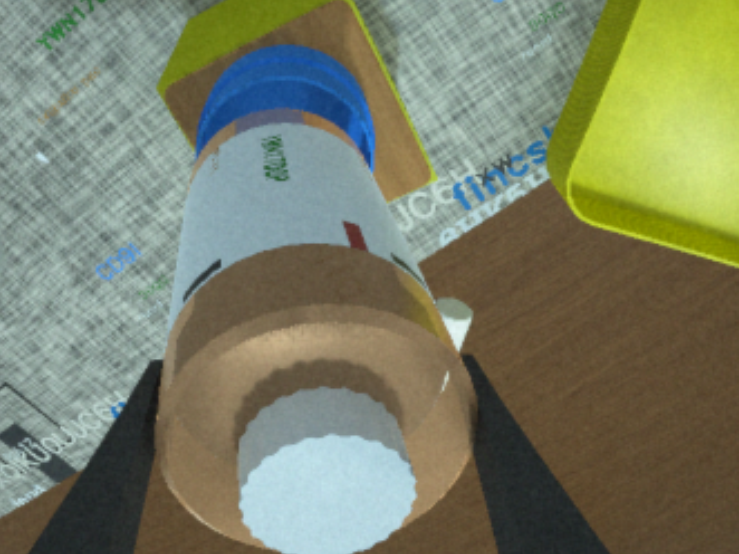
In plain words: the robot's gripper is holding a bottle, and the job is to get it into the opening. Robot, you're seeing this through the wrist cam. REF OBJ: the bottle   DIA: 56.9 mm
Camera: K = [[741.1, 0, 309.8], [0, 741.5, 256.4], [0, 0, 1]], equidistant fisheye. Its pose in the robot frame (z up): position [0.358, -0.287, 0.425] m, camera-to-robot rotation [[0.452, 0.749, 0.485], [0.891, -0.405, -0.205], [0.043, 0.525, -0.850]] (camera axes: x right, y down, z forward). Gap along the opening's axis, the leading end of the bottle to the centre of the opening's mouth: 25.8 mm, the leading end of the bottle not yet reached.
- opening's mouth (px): x=284, y=163
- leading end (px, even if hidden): x=280, y=195
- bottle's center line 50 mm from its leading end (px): x=291, y=269
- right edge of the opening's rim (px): x=369, y=169
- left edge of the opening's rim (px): x=198, y=158
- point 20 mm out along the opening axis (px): x=282, y=185
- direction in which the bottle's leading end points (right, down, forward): [-0.09, -0.44, 0.89]
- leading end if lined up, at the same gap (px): x=282, y=192
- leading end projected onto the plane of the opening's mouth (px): x=282, y=165
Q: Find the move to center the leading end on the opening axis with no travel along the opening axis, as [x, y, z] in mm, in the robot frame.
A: [-0.5, 1.1, 0.0]
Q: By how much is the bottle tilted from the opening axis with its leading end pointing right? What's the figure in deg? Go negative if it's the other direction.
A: -5
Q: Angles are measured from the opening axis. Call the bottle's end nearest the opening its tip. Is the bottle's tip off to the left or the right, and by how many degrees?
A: The left, 5°
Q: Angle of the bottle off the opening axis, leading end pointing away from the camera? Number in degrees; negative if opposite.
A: 2
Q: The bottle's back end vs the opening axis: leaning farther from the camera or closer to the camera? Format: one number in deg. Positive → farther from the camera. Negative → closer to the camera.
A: -2
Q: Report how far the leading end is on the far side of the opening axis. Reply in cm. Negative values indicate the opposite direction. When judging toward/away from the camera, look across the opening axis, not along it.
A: 0.09
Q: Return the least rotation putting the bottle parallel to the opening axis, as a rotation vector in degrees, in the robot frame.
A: [5, -1, 0]
